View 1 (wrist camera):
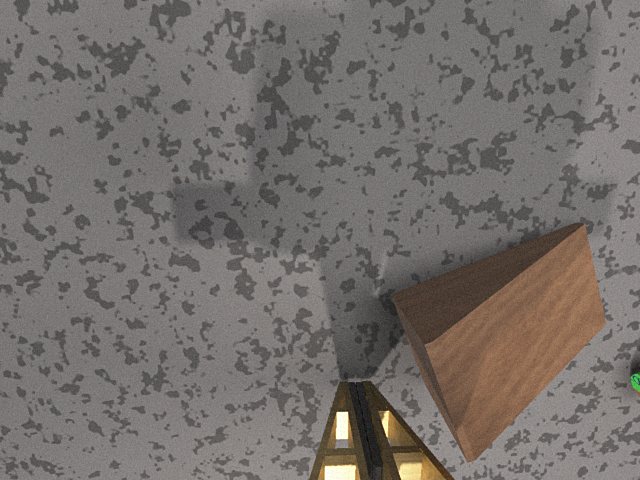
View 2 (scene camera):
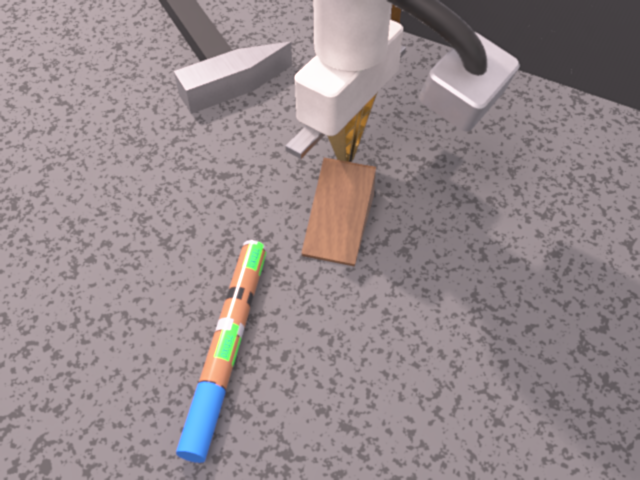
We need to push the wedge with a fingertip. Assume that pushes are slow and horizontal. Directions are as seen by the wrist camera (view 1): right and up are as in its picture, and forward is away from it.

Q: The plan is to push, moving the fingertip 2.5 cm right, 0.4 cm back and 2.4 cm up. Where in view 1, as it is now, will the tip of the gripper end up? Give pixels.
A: (436, 319)

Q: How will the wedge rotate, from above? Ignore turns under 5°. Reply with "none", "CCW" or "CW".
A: CW
